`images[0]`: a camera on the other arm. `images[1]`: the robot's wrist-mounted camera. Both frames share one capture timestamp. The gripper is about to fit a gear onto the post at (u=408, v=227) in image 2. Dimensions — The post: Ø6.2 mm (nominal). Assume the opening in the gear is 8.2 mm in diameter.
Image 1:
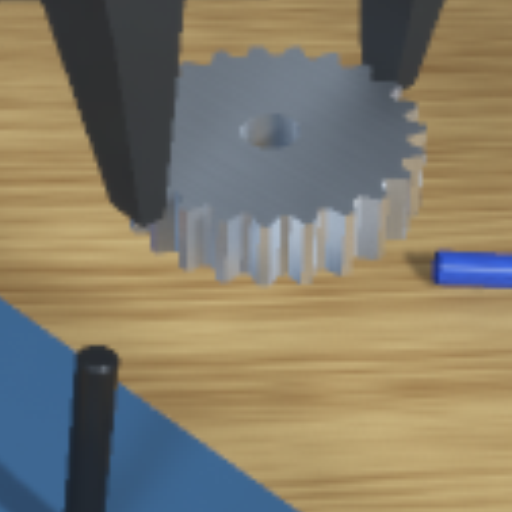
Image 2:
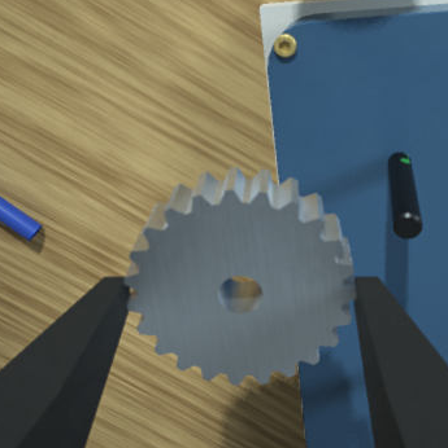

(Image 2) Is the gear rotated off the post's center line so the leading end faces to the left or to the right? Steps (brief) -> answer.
Leading end at (244, 264)
10 mm back along its center line: (240, 293)
If it were straight, that would be at (233, 293)
The difference has a component of 6.9 px to the right
At about 5.39 px/mm, that's 6.9 / 5.39 = 1.3 mm
Its tail end leans asin(1.3 / 10) = 7° that way, so its leading end points to the left
=> left

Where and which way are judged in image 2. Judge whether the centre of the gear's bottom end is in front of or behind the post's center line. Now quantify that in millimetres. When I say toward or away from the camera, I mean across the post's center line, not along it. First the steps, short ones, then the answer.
Image 2: leading end at (244, 264), post at (408, 227)
Image 1: leading end at (269, 190), post at (97, 355)
Let g be the gap along the axis, d the offset away from image 2's camera, and s the offset to the right in image 2
s ≈ -32.3 mm
In image 2 it looks 3.8 mm out along the axis: 0.46 g + 0.85 d + 0.24 s = 3.8
In image 1 it looks 25.6 mm out along the axis: 0.79 g + 0.5 d - 0.37 s = 25.6
Solving: g = 13.2 mm, d = 6.4 mm
=> 6.4 mm behind

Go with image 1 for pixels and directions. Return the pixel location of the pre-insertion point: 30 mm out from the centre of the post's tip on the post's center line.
(112, 174)

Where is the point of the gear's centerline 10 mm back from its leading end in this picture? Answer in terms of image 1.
(270, 134)

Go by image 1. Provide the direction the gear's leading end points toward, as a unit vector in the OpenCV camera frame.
[0.09, 0.73, 0.68]

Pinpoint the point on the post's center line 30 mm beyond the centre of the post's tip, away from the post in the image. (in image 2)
(419, 311)

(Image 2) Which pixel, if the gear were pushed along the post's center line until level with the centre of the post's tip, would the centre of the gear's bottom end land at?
(255, 232)

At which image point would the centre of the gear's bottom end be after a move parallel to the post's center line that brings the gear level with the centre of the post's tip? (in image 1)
(258, 268)

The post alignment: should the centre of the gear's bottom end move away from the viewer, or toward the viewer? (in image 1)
toward
